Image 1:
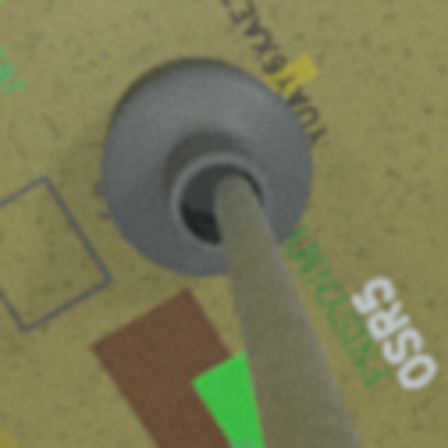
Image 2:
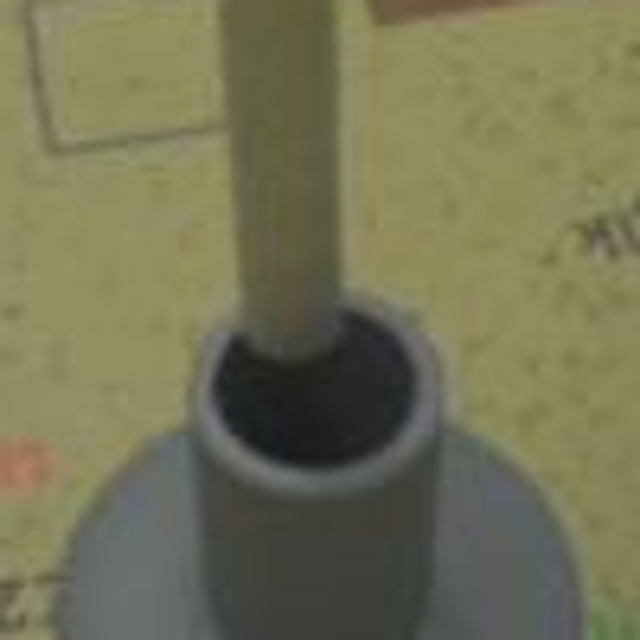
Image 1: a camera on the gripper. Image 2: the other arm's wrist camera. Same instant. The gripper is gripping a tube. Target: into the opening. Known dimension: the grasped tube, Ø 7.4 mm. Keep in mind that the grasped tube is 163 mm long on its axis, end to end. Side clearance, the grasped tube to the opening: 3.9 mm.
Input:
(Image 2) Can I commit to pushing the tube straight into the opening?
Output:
Yes. It's lined up and straight, so guide it straight in.
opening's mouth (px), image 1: [221, 204]
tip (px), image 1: [233, 197]
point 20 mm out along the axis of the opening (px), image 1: [231, 228]
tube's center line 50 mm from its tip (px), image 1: [255, 266]
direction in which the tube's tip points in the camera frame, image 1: [0.10, -0.12, 0.99]
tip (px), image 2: [292, 318]
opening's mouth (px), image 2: [315, 384]
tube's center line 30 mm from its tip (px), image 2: [279, 55]
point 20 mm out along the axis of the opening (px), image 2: [313, 220]
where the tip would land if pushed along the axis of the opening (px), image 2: [293, 358]
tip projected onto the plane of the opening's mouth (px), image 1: [231, 191]
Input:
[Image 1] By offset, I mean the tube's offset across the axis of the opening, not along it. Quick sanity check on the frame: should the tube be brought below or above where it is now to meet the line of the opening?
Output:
Below
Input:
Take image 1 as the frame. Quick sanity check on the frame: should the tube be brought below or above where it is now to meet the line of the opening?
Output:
Below
